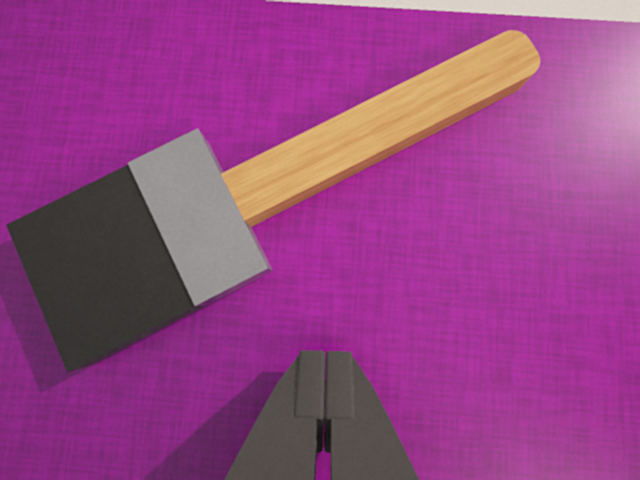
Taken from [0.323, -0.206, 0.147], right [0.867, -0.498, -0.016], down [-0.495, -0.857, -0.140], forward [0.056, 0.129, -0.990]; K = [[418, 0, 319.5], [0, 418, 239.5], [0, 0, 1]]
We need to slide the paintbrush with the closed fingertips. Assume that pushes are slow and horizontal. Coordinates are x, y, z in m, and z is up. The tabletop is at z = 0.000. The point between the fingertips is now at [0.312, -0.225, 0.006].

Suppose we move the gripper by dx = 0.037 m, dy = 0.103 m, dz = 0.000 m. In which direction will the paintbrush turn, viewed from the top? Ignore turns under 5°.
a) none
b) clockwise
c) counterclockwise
c

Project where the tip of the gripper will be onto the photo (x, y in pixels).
[271, 61]

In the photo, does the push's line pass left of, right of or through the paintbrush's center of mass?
Right of it

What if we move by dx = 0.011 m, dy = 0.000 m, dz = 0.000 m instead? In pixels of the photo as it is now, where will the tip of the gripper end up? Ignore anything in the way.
[354, 351]
